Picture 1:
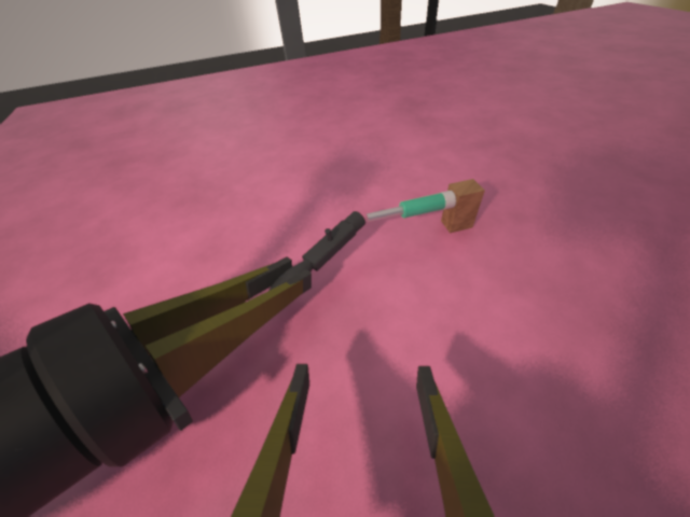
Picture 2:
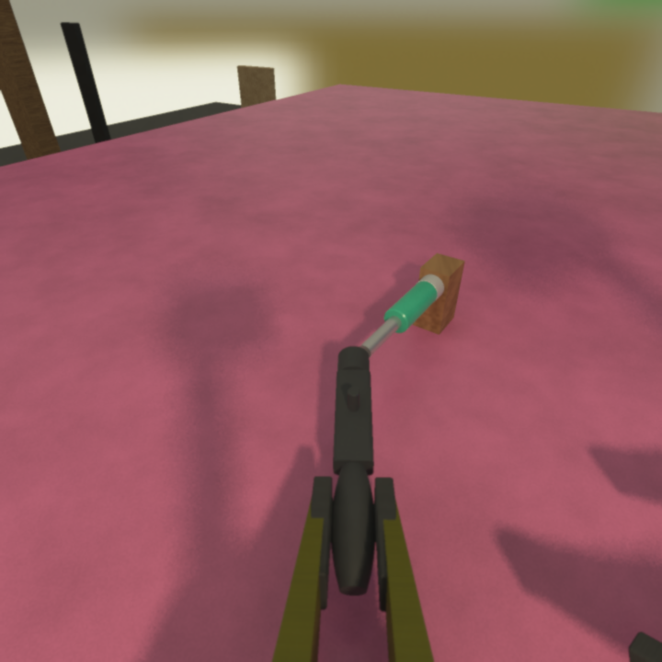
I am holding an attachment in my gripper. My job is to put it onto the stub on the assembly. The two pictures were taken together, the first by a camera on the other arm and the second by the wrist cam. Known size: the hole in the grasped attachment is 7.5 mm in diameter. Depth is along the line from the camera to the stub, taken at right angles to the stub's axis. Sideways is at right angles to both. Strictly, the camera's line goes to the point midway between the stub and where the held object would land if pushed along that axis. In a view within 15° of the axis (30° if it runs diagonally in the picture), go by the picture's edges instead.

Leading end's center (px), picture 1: (359, 218)
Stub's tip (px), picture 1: (367, 218)
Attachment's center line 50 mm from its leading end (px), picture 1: (315, 258)
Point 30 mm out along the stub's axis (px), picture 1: (330, 226)
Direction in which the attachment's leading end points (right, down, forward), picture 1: [0.66, -0.65, 0.38]
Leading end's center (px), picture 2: (353, 356)
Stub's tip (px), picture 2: (364, 351)
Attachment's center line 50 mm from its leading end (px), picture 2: (353, 454)
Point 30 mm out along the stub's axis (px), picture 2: (326, 389)
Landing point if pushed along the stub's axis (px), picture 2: (360, 350)
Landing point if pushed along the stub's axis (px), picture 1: (366, 216)
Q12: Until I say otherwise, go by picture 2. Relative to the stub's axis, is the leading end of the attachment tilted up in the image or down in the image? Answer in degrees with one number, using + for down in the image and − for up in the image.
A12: -31
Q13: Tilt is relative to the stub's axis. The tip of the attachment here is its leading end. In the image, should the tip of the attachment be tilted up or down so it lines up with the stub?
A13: down
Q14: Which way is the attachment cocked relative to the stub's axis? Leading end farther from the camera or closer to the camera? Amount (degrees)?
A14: Farther, 14°
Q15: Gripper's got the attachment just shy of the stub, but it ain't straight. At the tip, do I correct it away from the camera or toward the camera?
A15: Toward
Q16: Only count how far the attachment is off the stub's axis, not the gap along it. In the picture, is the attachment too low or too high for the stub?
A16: It's too high in the picture.
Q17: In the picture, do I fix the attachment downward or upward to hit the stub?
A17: Fix it downward in the picture.
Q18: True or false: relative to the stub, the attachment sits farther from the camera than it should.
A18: True
